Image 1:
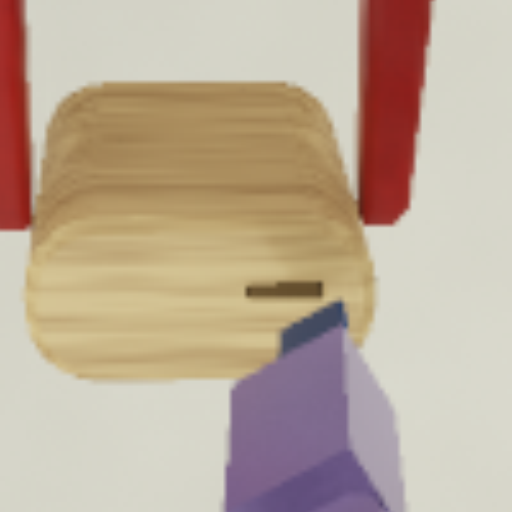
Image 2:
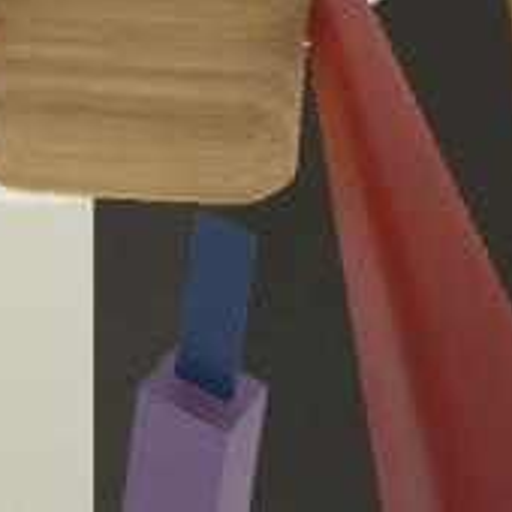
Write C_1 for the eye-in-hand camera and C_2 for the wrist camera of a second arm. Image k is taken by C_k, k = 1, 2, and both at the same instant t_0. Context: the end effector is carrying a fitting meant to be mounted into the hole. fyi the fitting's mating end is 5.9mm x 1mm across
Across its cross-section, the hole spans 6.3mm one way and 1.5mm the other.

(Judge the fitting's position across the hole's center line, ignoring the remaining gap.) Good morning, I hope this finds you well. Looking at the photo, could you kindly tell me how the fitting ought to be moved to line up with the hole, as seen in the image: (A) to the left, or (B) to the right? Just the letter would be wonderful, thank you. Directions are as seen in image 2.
A
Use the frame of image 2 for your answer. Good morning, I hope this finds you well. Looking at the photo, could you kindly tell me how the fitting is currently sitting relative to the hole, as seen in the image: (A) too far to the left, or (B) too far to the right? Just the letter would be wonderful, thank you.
B
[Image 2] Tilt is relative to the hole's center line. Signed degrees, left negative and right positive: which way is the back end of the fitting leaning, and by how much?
-4°
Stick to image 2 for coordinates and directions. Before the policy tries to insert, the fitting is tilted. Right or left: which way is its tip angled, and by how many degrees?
Right, 4 degrees
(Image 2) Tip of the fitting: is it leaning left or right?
Right.
